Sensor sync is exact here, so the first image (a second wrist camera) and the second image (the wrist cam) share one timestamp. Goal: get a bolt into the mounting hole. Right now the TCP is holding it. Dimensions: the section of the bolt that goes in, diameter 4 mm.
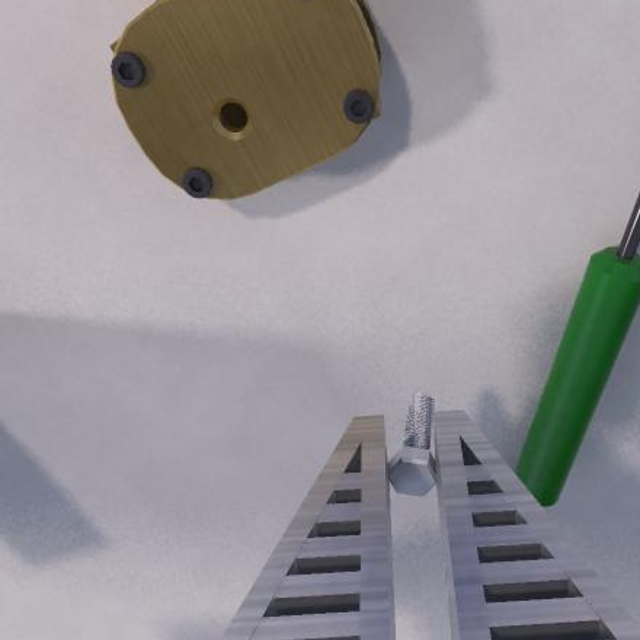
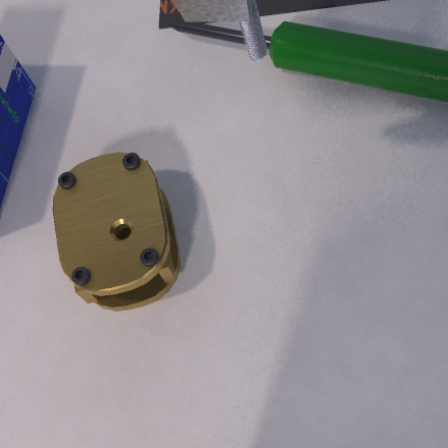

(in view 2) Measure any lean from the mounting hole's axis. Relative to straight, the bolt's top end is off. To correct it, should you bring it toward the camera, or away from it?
away

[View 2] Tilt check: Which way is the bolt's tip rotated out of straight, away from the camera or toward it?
The tip is rotated 3° away from the camera.

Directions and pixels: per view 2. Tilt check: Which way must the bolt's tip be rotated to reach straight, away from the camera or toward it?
The tip must be rotated 3° toward the camera.

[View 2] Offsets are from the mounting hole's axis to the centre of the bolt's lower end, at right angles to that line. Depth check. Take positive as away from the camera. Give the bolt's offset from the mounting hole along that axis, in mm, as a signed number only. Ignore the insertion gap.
+7.6

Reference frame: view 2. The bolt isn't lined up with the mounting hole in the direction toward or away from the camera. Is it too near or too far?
Too far

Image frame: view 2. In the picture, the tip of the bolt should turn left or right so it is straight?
left

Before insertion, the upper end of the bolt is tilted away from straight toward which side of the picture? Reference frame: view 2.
Left

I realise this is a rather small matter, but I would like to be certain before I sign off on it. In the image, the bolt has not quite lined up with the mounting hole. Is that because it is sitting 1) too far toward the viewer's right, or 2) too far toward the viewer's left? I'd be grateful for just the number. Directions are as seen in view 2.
1

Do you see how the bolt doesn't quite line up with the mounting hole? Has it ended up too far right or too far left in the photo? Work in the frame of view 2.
It's ended up too far right.
